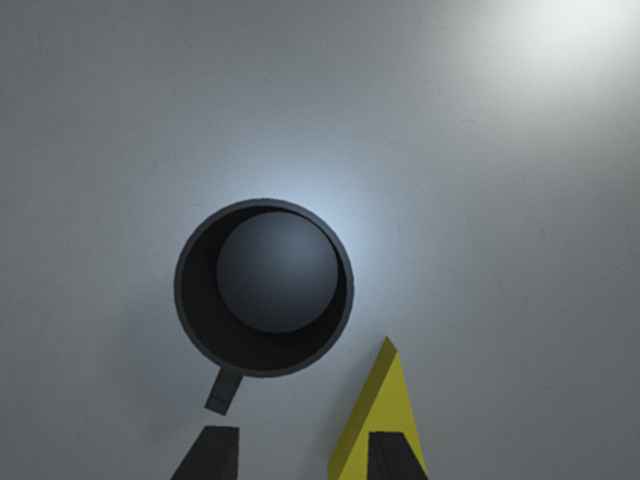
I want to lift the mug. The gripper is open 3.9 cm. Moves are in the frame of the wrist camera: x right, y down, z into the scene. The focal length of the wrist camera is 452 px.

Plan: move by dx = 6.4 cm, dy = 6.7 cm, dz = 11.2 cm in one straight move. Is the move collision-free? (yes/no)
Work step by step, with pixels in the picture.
Path of the gripper's tip: (303, 454) to (426, 479)
Height above the table: 17.0 cm to 6.0 cm
Nothing is in the way.
Answer: yes
